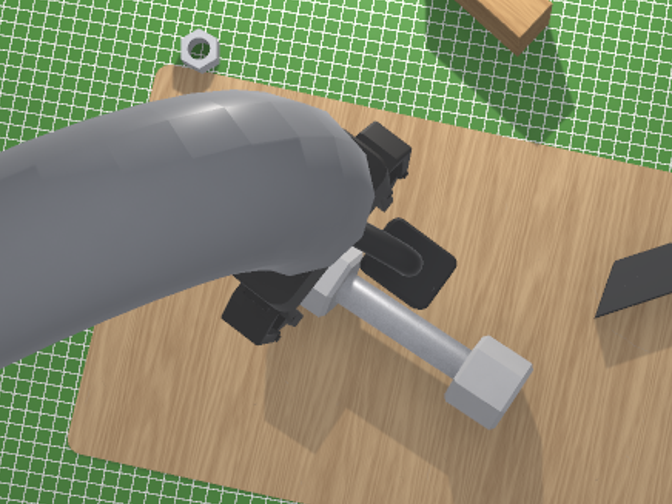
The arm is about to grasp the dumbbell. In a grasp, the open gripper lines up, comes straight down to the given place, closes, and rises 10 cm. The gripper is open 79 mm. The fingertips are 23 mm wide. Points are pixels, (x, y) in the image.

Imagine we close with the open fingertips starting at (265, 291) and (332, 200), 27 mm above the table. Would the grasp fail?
Yes
